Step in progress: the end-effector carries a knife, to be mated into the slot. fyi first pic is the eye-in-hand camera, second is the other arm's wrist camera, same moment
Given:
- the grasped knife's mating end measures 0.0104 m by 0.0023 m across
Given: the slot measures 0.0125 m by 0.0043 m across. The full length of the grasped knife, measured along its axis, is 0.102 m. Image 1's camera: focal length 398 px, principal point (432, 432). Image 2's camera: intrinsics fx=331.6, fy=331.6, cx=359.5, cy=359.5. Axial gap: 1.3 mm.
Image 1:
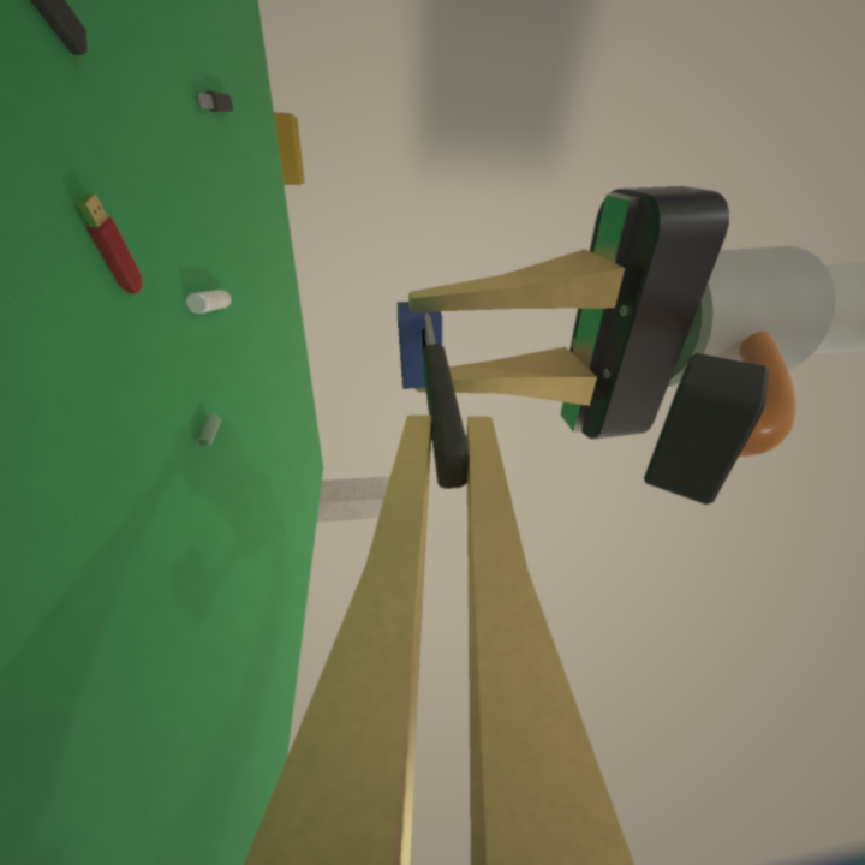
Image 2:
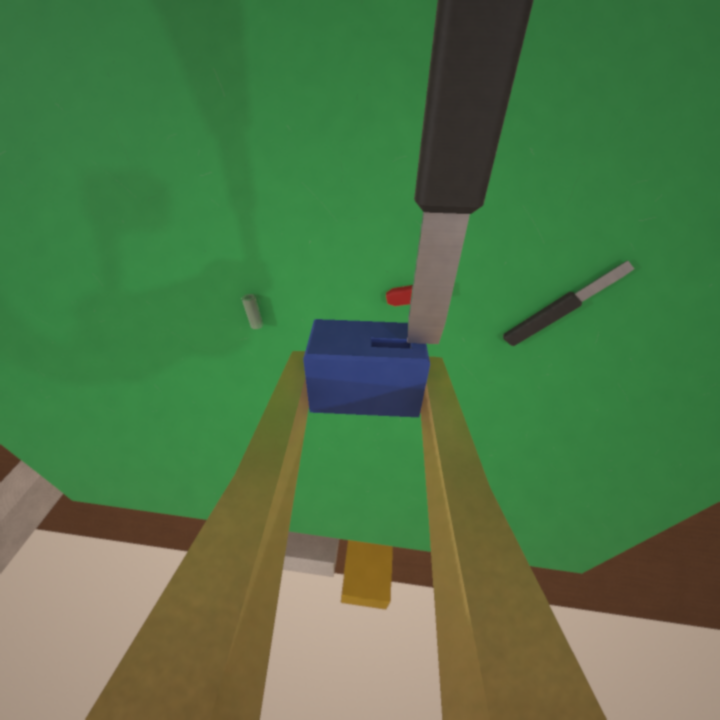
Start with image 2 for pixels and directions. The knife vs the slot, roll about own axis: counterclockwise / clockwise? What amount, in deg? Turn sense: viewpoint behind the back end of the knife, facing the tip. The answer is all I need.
0°

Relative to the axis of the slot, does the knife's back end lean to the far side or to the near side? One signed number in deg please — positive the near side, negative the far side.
0
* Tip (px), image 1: (427, 323)
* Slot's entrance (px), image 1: (426, 341)
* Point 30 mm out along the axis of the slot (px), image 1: (430, 371)
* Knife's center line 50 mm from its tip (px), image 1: (436, 375)
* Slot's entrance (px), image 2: (391, 343)
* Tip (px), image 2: (422, 342)
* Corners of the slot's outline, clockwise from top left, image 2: (371, 338), (411, 339), (412, 348), (371, 346)
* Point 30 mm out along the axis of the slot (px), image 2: (401, 247)
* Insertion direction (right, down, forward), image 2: [-0.02, 0.77, 0.64]
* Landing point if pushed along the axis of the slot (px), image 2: (422, 345)
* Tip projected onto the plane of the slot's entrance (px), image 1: (427, 322)
